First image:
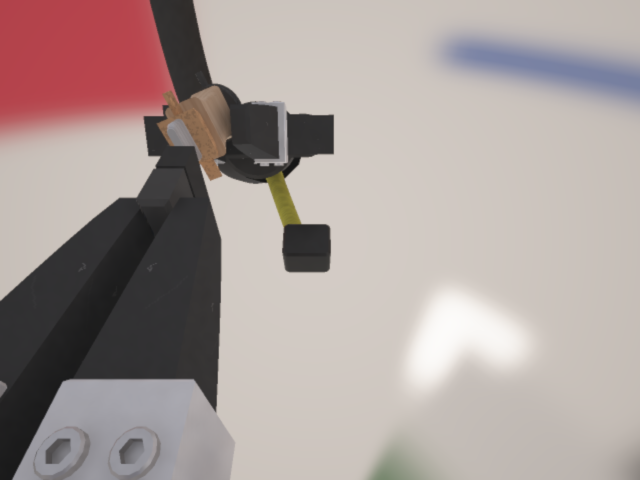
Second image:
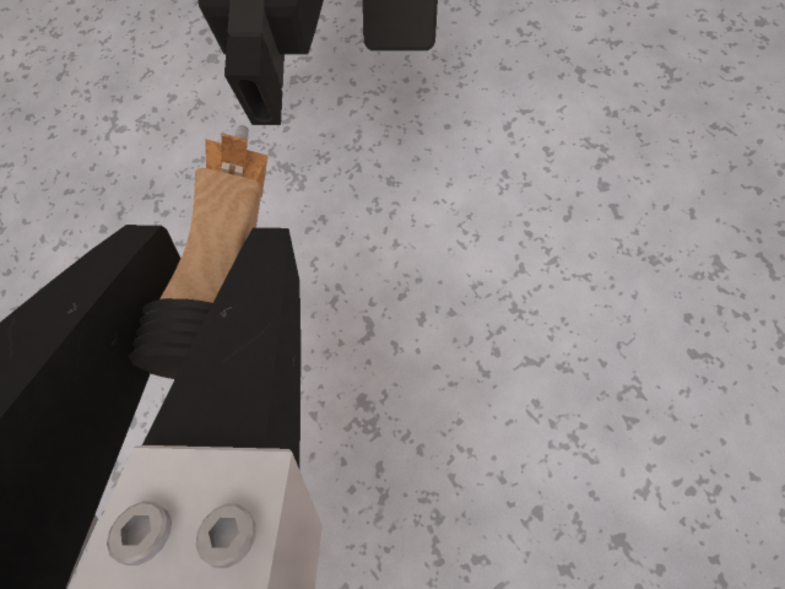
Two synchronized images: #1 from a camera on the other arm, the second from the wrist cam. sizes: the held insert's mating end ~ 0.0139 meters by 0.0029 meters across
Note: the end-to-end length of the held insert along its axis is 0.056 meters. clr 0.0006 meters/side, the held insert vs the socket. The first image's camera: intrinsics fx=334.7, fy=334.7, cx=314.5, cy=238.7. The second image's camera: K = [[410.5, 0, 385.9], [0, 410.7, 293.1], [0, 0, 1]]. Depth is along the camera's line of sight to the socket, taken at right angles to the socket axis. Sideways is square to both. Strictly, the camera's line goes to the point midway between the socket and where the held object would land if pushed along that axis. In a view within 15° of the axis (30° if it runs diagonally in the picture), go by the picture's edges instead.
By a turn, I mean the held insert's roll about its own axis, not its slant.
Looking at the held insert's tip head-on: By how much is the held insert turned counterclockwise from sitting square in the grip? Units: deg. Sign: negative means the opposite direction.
20

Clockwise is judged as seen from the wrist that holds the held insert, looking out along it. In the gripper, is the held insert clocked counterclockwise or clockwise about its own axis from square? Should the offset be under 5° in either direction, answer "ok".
clockwise
